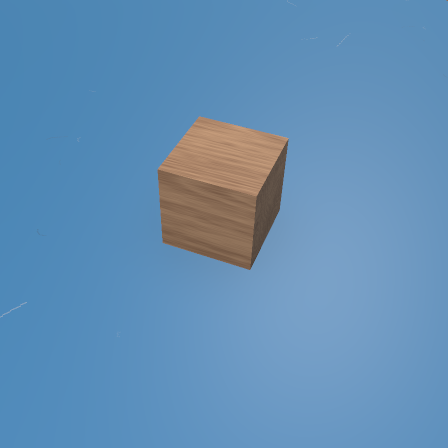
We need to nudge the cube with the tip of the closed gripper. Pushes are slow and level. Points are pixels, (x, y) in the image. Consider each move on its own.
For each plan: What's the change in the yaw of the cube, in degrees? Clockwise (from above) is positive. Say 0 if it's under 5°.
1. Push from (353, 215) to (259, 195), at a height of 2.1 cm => -8
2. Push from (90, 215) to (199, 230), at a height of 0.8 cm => -20
